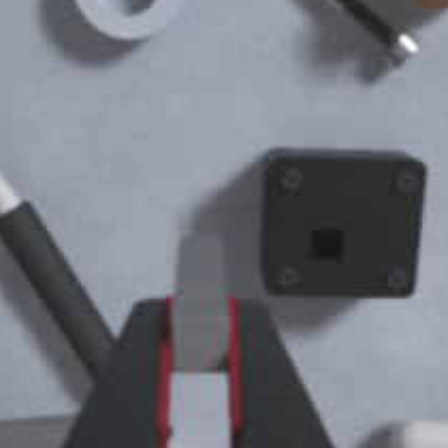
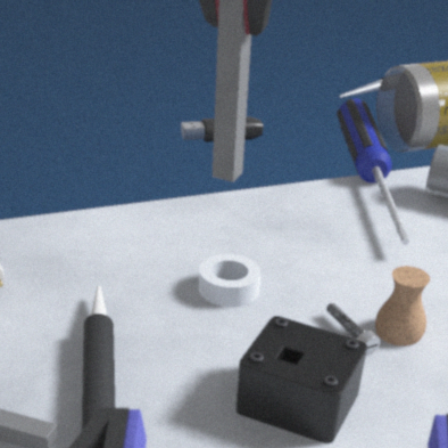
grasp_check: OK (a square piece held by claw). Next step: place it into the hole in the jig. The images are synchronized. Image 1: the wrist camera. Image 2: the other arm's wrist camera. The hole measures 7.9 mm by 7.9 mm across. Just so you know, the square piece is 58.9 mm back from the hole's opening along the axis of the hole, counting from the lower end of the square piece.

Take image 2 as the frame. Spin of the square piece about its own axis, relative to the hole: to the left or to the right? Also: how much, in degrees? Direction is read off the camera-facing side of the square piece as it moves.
right, 1 deg
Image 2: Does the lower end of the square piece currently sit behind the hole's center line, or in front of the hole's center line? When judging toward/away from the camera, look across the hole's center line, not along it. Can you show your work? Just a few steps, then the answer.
Image 2: leading end at (227, 175), hole at (290, 355)
Image 1: leading end at (200, 255), hole at (326, 245)
Let g be the gap along the axis, d the offset away from image 2's camera, and s the offset to the right in image 2
s ≈ -27.4 mm
In image 2 it looks 57.5 mm out along the axis: 0.8 g + 0.61 d + 0.03 s = 57.5
In image 1 it looks -12.1 mm out along the axis: 0.22 g - 0.94 d + 0.27 s = -12.1
Solving: g = 58.6 mm, d = 18.7 mm
=> behind
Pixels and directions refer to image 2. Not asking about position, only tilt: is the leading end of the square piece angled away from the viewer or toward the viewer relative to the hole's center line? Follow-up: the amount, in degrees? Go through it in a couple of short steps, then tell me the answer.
If it were straight, the square piece would be seen about 64° from end-on
It's seen about 64° from end-on
Its tail end leans 64 - 64 = 0°
=> 0 deg
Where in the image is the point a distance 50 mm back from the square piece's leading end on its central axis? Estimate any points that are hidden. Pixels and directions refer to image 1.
(199, 324)
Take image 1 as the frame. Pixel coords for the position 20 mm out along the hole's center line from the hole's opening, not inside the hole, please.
(337, 261)
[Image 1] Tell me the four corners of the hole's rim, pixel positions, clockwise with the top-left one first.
(312, 229), (343, 230), (341, 261), (310, 260)
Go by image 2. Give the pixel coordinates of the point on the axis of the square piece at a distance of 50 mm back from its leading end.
(235, 21)
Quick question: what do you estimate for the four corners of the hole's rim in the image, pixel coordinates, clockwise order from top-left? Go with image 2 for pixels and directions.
(284, 346), (303, 352), (296, 364), (276, 357)
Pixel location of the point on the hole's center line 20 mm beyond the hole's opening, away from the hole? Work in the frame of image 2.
(295, 310)
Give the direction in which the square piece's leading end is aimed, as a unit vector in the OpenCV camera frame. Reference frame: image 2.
[-0.09, 0.75, 0.66]
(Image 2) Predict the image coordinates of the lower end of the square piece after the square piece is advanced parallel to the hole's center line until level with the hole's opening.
(219, 318)
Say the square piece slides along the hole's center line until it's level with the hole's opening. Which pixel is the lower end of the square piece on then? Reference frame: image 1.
(200, 208)
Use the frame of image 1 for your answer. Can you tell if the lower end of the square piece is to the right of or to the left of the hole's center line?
left
